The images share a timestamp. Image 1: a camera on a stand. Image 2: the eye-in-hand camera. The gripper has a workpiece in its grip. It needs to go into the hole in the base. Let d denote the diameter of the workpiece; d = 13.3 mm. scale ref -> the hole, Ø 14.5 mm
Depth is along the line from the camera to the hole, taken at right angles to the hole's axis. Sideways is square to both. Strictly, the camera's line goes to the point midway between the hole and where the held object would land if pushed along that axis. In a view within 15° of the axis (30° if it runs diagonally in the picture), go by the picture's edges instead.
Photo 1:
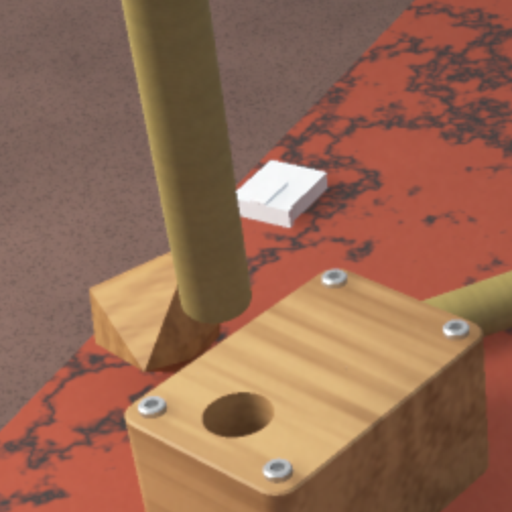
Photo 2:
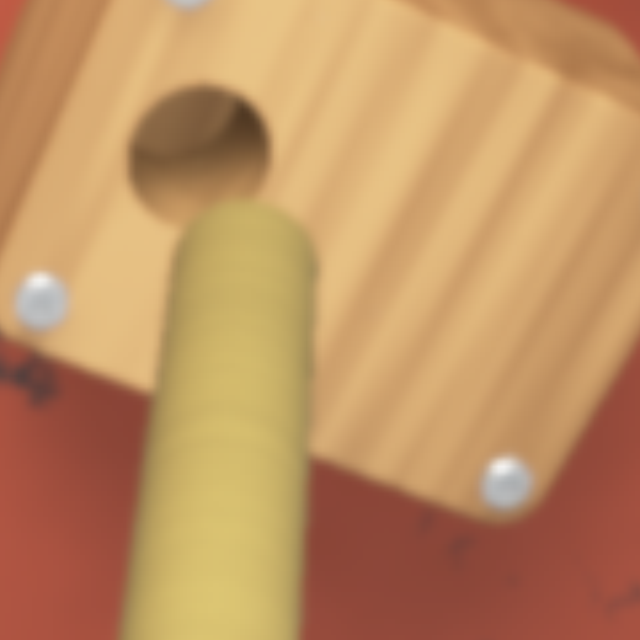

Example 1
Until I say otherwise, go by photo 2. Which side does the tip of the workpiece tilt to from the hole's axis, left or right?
right
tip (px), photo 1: (216, 297)
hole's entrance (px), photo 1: (238, 414)
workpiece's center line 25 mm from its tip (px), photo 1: (199, 200)
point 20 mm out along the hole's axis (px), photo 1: (224, 333)
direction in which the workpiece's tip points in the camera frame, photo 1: [-0.02, 0.63, 0.78]
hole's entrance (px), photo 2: (199, 158)
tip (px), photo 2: (244, 270)
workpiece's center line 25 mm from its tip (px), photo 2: (230, 418)
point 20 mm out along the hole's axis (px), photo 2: (230, 238)
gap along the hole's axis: 28.3 mm
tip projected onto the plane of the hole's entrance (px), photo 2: (199, 153)
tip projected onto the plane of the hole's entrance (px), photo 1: (235, 414)
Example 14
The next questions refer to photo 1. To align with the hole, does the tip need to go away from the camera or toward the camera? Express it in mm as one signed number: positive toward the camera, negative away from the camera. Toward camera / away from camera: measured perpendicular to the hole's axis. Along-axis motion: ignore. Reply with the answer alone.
0.2
